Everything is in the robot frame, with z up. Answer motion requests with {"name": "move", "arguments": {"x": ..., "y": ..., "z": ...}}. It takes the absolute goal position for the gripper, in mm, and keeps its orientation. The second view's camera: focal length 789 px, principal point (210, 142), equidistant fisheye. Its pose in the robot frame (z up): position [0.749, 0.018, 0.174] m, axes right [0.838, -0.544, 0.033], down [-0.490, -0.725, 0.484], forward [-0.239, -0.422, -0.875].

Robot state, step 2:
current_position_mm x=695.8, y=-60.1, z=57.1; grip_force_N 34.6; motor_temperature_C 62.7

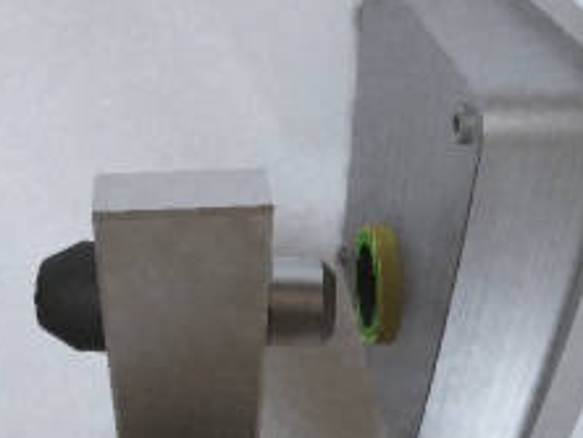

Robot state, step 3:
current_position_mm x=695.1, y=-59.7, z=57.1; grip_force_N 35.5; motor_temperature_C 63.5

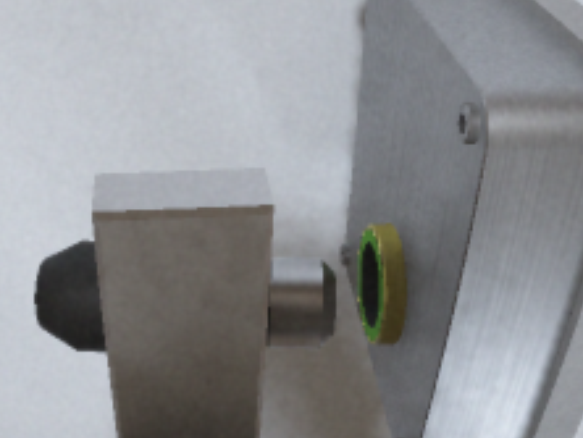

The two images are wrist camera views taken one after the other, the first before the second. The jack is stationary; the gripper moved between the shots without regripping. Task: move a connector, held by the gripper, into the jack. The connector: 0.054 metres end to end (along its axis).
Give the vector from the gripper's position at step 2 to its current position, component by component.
x=-0.7, y=0.4, z=0.0

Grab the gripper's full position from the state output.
x=695.1, y=-59.7, z=57.1
